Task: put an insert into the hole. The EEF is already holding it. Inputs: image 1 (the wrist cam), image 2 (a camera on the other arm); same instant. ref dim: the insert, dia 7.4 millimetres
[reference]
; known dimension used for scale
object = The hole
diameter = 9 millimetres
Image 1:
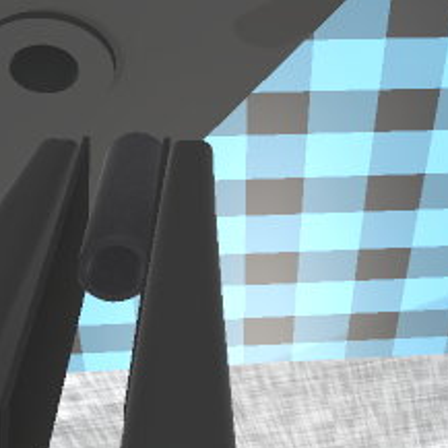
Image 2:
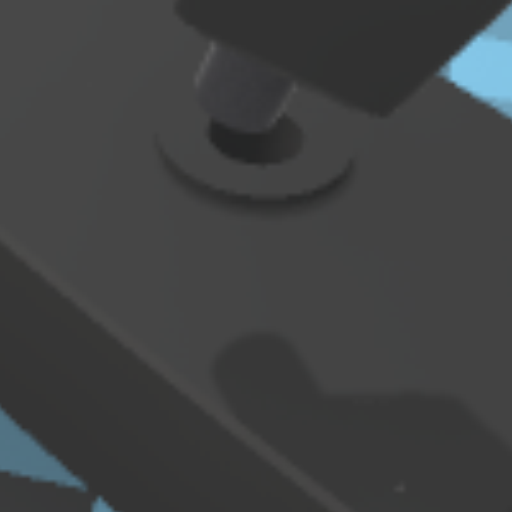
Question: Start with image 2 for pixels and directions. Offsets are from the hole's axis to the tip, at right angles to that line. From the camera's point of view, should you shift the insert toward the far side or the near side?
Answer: The far side
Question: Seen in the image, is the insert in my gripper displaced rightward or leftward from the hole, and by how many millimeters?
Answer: Leftward, 2.1 mm
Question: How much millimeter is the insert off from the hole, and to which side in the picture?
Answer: 2.1 mm to the left
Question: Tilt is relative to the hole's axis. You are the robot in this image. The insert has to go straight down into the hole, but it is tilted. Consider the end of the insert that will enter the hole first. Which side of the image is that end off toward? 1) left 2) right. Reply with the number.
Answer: 1
